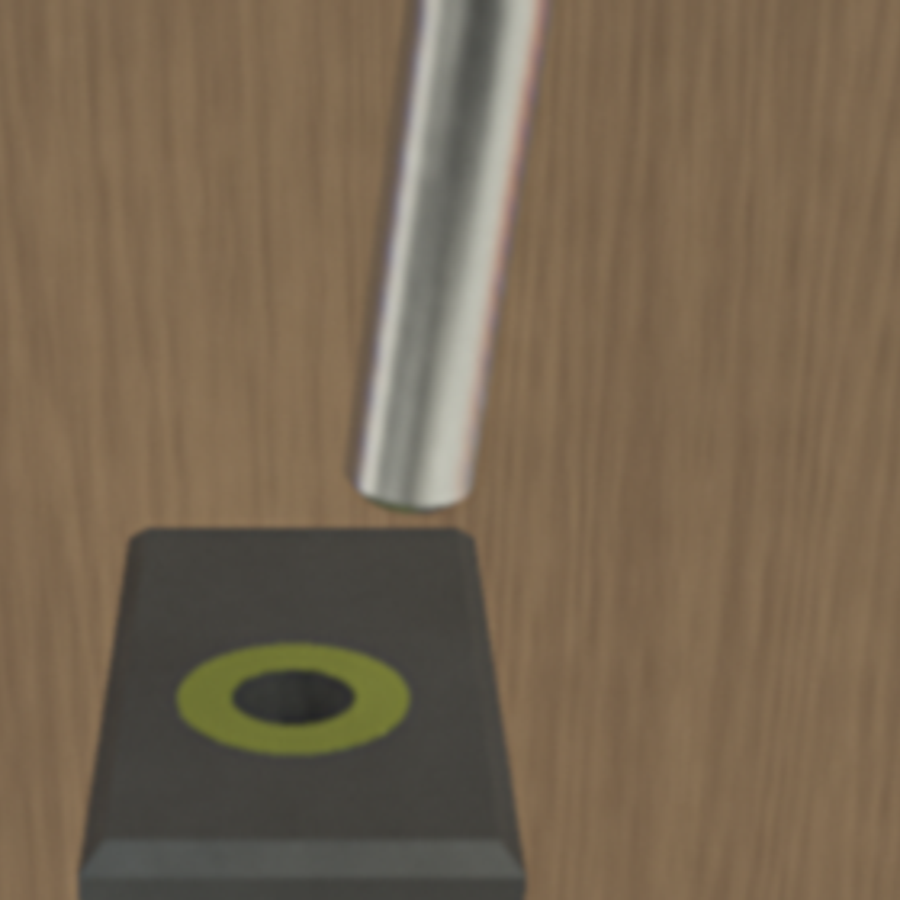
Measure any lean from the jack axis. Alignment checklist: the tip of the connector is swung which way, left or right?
left

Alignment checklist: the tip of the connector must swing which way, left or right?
right

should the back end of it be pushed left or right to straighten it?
left

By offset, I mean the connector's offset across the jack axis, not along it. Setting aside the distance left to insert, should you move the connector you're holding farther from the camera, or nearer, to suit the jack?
Farther

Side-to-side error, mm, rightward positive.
3.5 mm

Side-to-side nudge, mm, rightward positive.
-3.5 mm

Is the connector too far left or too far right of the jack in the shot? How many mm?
Right, 3.5 mm

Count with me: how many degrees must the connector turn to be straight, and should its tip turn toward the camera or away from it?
3 degrees, toward the camera.

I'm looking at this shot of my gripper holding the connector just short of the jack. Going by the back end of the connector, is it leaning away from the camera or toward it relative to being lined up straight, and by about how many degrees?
Toward the camera, 3°

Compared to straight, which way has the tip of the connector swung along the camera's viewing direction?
Away from the camera
